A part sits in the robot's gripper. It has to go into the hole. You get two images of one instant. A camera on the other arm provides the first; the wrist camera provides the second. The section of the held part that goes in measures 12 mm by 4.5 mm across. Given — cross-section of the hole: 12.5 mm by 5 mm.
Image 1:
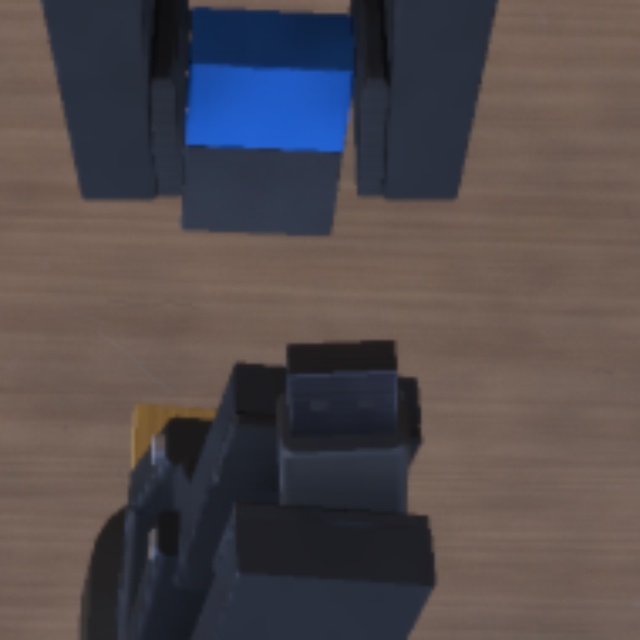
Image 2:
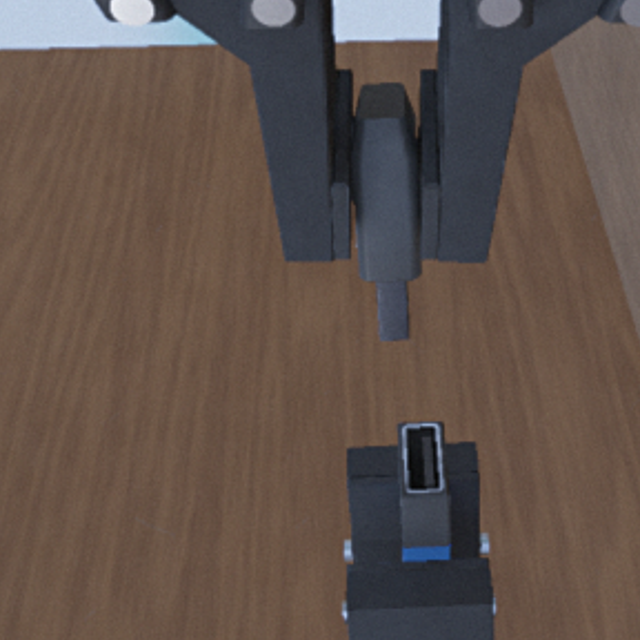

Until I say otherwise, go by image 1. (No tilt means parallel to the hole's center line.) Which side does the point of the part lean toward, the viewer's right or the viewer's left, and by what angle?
The viewer's left, 6°
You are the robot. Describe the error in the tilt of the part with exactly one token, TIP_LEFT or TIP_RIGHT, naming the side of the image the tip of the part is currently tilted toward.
TIP_LEFT
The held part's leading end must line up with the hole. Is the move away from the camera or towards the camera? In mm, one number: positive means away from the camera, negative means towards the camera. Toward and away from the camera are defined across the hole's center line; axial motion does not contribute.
2
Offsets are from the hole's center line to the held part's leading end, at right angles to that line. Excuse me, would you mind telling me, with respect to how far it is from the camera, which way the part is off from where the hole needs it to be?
Too near the camera
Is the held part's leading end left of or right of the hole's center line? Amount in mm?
right, 11 mm
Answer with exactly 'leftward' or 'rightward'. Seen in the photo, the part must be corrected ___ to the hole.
leftward
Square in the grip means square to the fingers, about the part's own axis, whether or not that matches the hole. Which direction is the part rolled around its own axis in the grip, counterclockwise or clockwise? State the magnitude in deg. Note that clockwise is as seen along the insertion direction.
0°
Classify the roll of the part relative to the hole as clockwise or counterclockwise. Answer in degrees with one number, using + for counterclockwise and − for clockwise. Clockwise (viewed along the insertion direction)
-2
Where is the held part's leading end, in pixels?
[341, 357]
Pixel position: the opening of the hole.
[256, 206]
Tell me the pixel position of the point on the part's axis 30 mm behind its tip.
[343, 502]
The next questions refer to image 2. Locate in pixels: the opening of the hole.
[422, 457]
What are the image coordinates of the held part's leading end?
[394, 316]
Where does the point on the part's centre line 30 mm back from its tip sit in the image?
[384, 148]
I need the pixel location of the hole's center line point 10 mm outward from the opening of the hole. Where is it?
[420, 416]
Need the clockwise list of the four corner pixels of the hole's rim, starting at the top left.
[405, 427], [436, 425], [440, 489], [408, 491]
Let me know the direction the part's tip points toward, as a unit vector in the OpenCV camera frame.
[0.06, 0.83, 0.55]
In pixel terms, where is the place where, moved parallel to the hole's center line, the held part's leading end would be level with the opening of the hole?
[400, 406]
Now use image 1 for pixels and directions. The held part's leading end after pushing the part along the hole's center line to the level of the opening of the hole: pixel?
[361, 235]
